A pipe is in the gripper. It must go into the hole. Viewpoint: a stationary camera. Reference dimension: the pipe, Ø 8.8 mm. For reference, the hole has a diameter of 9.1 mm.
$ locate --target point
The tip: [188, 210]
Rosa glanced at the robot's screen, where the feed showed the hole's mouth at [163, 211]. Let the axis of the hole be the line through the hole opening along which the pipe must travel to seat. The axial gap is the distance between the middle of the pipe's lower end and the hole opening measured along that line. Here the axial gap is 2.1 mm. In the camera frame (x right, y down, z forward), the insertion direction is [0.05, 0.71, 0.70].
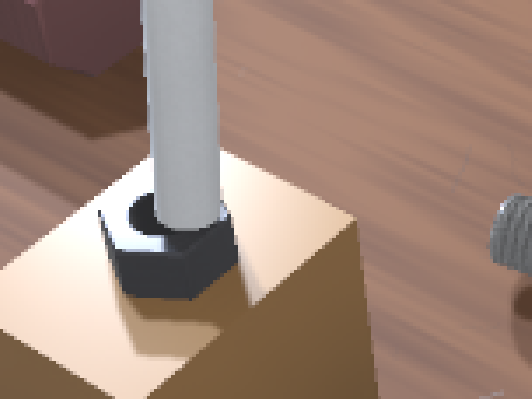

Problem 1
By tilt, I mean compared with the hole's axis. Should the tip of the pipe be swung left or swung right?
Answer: It should be swung right.
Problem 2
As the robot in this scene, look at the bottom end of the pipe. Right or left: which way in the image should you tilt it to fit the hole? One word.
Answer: right
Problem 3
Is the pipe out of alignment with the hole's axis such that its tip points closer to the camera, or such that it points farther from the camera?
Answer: Closer
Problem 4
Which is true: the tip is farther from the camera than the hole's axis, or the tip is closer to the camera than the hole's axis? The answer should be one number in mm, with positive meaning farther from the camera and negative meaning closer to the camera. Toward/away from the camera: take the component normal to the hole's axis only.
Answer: -3.3
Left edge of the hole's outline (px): [130, 218]
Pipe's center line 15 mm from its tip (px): [183, 113]
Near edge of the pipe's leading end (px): [193, 229]
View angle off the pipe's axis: 56°
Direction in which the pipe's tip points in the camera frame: [-0.04, 0.80, 0.60]
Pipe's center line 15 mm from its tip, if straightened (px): [171, 122]
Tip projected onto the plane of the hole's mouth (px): [191, 222]
